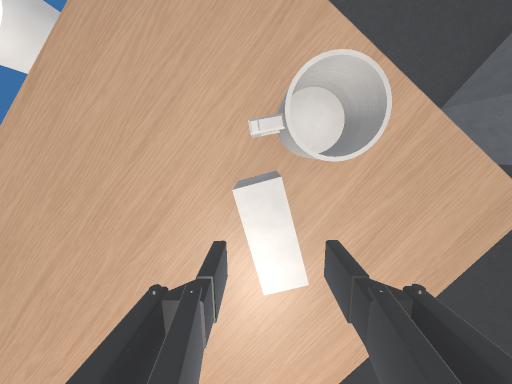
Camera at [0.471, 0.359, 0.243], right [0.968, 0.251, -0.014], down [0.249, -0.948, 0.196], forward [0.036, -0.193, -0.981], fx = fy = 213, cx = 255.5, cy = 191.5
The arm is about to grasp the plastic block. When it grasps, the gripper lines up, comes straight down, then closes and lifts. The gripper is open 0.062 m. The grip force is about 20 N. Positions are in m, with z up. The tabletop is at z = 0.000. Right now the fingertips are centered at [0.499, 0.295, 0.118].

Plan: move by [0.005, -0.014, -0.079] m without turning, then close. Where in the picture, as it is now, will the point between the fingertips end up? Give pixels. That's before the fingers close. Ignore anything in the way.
[270, 233]

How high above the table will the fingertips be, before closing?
0.039 m

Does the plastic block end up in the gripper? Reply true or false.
true

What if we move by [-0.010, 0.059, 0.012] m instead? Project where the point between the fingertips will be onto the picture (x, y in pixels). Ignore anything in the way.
[289, 167]

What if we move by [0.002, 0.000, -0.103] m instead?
[270, 212]
